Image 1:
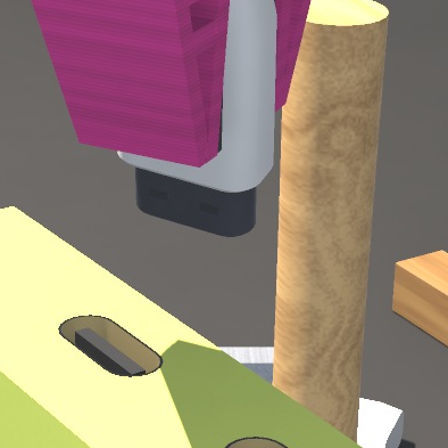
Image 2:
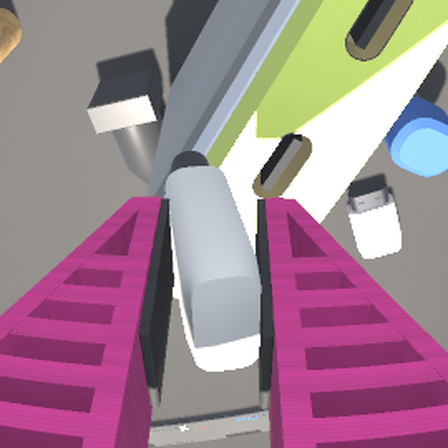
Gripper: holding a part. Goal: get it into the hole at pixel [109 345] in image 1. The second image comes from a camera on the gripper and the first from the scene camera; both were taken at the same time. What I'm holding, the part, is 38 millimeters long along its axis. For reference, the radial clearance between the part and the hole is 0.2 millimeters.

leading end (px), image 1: (195, 212)
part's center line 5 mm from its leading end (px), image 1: (195, 183)
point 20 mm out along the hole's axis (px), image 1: (109, 208)
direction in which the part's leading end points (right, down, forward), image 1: [0.00, 0.82, 0.57]
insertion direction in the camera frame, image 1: [-0.03, 0.92, 0.38]
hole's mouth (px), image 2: (282, 167)
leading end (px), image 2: (190, 190)
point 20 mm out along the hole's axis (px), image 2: (289, 226)
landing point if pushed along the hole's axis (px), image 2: (194, 155)
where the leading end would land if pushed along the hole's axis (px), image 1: (193, 295)
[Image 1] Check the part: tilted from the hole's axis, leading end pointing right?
yes
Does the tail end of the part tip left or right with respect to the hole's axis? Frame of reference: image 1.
left
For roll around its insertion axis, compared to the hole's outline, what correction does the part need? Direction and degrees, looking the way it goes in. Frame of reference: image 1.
Clockwise 28°
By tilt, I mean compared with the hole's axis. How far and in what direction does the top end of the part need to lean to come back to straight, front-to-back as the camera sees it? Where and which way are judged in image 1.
12° away from the camera
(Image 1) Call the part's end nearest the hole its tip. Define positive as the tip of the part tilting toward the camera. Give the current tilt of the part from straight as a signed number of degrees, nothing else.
-12
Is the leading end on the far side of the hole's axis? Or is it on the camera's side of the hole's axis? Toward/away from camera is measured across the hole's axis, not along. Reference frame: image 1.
far side
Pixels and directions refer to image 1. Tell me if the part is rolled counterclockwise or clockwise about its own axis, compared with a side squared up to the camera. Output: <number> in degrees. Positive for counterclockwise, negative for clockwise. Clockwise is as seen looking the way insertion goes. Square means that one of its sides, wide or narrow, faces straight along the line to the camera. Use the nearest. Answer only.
-27
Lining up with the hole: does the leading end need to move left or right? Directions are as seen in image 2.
right
